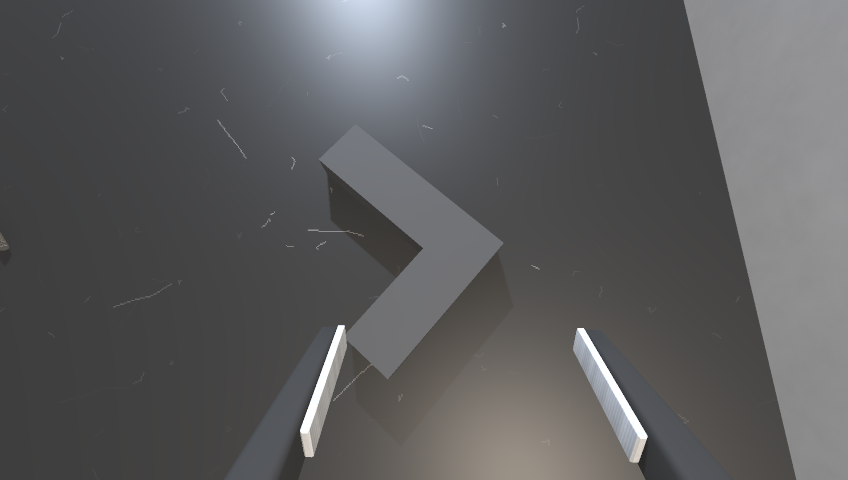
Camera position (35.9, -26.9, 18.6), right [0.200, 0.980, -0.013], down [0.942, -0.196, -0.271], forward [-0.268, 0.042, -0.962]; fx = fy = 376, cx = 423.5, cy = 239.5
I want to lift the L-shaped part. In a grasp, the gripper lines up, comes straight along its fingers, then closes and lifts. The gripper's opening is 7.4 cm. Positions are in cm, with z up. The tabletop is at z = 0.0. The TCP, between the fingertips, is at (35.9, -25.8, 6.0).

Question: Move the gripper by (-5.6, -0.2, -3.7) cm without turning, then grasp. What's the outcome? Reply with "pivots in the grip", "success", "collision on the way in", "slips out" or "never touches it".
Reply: never touches it

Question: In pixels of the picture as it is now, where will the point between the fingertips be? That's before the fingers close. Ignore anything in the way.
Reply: (422, 217)

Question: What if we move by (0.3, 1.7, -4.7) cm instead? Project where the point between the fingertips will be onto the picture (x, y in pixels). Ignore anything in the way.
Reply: (491, 338)

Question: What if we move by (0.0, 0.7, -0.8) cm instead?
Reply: (476, 333)

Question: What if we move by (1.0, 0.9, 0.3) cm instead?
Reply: (495, 364)

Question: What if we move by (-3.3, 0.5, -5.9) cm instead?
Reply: (445, 271)

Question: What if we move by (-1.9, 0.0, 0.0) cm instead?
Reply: (447, 280)

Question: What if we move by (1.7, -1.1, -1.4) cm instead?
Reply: (436, 395)
